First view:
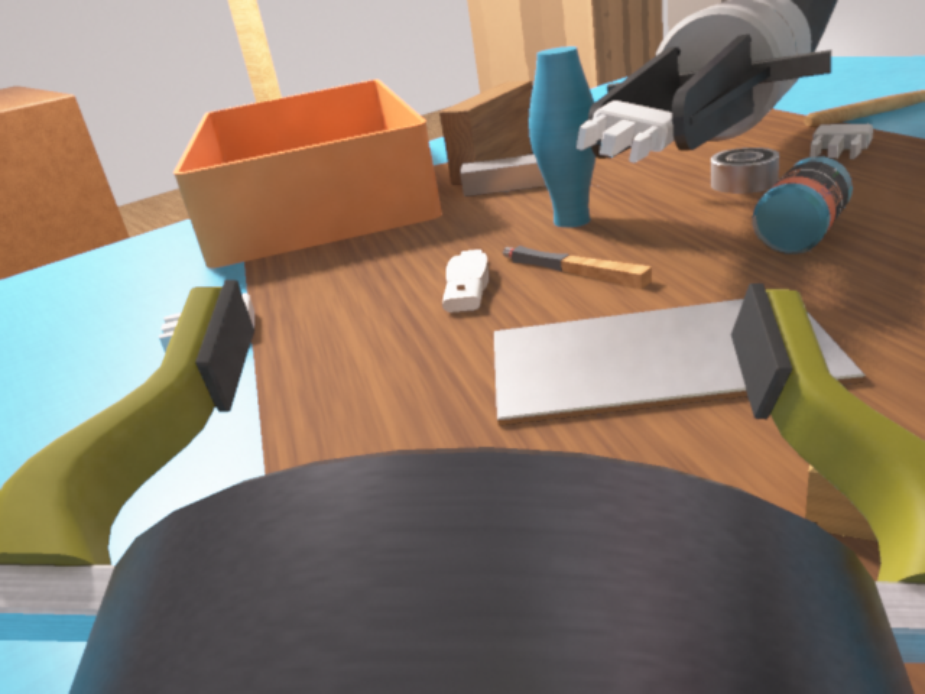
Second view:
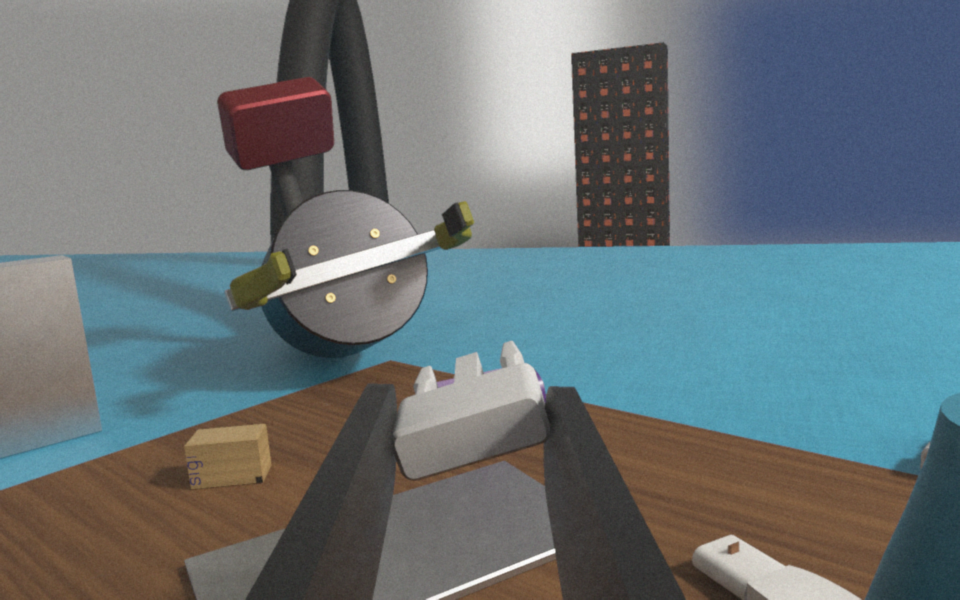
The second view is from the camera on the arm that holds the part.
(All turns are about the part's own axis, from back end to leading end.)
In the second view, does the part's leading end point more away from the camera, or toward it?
away

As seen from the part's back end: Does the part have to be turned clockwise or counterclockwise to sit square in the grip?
clockwise

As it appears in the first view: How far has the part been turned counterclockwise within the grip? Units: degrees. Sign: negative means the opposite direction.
-19

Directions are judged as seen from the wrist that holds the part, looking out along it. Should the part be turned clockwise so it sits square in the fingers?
yes

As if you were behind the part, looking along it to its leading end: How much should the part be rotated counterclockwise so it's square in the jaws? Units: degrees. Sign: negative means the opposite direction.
-19
